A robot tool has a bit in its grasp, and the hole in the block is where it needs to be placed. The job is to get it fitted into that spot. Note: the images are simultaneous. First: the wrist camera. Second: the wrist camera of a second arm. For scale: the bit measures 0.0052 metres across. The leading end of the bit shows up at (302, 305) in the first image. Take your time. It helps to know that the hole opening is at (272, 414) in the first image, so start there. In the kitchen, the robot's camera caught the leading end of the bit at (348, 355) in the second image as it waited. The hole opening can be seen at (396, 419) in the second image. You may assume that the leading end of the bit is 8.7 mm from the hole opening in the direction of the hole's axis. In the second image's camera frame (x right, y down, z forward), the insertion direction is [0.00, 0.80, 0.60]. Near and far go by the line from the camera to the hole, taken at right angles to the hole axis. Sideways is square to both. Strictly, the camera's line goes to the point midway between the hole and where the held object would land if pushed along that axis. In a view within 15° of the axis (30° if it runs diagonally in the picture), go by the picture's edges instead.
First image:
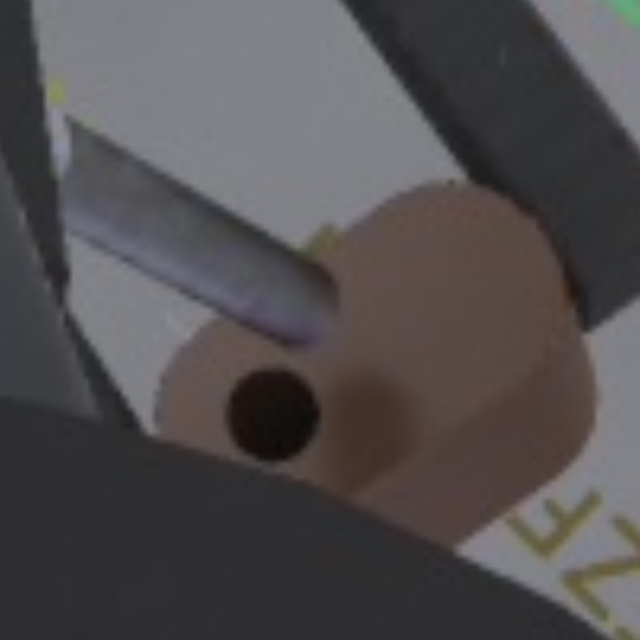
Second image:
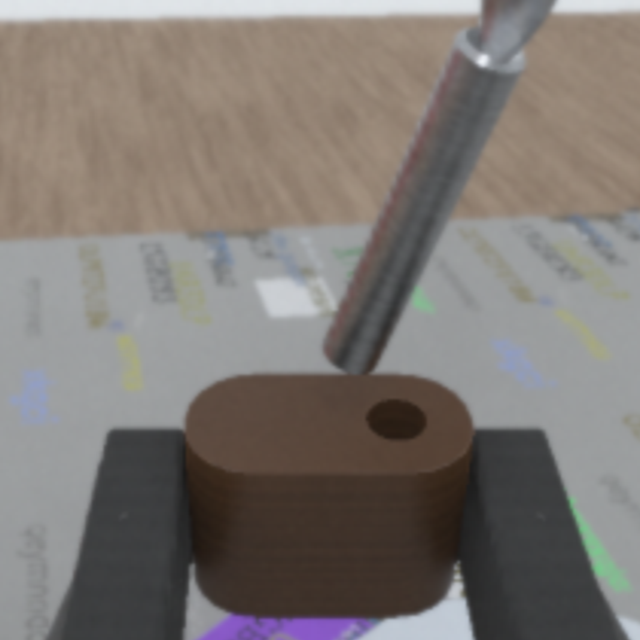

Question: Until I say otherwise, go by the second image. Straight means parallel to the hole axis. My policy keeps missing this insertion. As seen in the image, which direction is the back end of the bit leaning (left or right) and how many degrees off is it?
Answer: Right, 16 degrees

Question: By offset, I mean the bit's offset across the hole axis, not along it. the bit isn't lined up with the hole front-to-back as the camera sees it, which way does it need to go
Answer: back, away from the camera

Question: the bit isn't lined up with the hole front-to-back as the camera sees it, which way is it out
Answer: forward, toward the camera

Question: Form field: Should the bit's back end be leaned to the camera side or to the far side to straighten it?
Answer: The back end should be leaned 5° to the far side.

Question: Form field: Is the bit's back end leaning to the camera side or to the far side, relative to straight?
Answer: The back end leans 5° to the camera side.

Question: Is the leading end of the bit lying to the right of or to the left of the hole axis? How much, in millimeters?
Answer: 4.6 mm left

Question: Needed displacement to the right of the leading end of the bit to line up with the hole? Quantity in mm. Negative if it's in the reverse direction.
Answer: 4.6
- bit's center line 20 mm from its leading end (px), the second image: (429, 181)
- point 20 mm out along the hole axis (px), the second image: (410, 240)
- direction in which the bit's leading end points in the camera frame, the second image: [-0.27, 0.70, 0.66]
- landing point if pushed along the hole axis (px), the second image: (345, 428)
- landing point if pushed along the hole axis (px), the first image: (326, 352)
